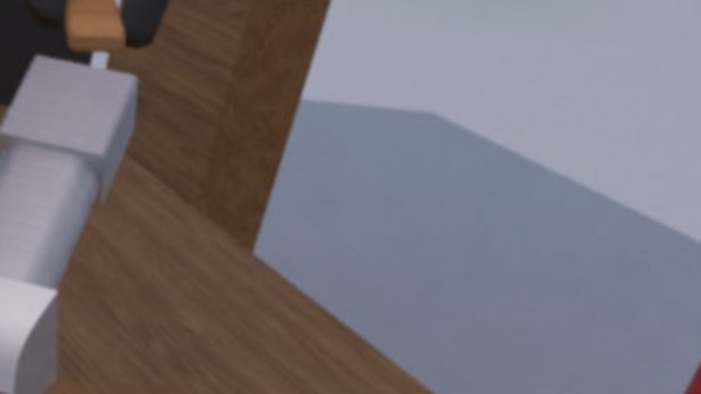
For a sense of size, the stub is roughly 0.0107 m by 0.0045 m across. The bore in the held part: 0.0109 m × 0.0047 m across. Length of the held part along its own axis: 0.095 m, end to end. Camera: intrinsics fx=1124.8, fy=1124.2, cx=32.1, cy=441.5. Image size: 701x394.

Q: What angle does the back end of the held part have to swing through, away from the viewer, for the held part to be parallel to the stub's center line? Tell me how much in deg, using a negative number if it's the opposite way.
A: -13

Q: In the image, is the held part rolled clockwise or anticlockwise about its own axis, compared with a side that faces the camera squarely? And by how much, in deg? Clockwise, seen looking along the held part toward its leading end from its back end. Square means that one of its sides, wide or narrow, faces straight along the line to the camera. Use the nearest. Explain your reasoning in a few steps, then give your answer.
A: Across its leading end, its midline runs from [34, 82] to [136, 104]
Square to the camera, that would run from [37, 69] to [132, 116]
So it's rolled about 18° anticlockwise
Answer: anticlockwise, 18 deg

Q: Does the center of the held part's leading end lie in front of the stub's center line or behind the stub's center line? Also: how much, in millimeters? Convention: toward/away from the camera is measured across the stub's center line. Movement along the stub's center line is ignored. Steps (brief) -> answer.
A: Leading end at [85, 93], stub at [97, 42]
Gap along the axis ≈ 18.4 mm
Pushed straight on, it lands at [78, 54]
Its miss has a component of 7.3 px away from the viewer
Scale that way ≈ 5.24 px/mm
Offset = 7.3 / 5.24 = 1.4 mm
Answer: behind, 1.4 mm

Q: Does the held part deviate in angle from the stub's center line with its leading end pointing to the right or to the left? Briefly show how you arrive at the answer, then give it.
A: Leading end at [85, 93]
30 mm back along its center line: [30, 211]
If it were straight, that would be at [98, 170]
The difference has a component of 76.2 px to the left
At about 6.31 px/mm, that's 76.2 / 6.31 = 12.1 mm
Its back end leans asin(12.1 / 30) = 24° that way, so its leading end points to the right
Answer: right

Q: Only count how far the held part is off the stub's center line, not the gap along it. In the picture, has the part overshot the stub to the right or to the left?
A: It has overshot to the left.

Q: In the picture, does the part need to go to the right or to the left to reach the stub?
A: It needs to go to the right.

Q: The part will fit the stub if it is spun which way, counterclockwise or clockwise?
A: clockwise

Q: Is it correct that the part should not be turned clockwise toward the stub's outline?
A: No
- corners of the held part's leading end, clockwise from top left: [34, 53], [138, 75], [134, 131], [35, 110]
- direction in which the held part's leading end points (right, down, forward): [0.32, -0.80, 0.51]
